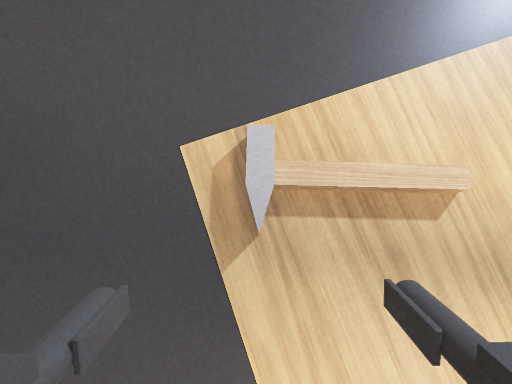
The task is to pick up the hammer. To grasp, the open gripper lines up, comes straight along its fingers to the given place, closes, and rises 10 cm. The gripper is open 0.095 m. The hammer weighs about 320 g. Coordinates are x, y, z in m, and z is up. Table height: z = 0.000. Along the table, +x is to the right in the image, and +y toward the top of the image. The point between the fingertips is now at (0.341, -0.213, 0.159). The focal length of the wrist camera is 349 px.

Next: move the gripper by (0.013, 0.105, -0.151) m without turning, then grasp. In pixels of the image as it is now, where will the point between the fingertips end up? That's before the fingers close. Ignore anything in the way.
(271, 155)

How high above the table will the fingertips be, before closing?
0.008 m

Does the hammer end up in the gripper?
Yes
